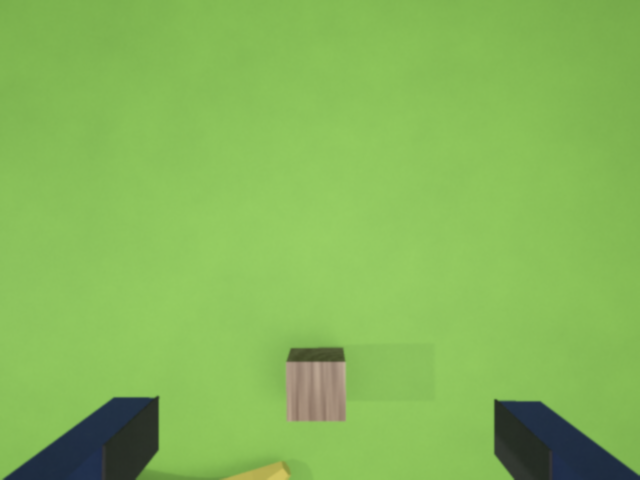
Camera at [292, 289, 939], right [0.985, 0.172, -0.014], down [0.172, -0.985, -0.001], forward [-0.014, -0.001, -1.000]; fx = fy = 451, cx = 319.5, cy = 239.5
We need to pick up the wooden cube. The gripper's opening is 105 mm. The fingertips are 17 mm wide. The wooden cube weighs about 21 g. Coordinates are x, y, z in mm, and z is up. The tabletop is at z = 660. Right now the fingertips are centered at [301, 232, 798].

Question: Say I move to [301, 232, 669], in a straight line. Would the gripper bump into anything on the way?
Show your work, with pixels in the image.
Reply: Path of the gripper's tip: [325, 424] to [326, 337]
Height above the table: 138 mm to 9 mm
Nothing is in the way.
Answer: No.

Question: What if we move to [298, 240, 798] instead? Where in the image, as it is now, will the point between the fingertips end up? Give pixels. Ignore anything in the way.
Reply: [319, 399]

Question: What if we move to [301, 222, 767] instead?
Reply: [320, 420]

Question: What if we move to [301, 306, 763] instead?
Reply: [358, 204]

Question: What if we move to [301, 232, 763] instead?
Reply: [325, 388]
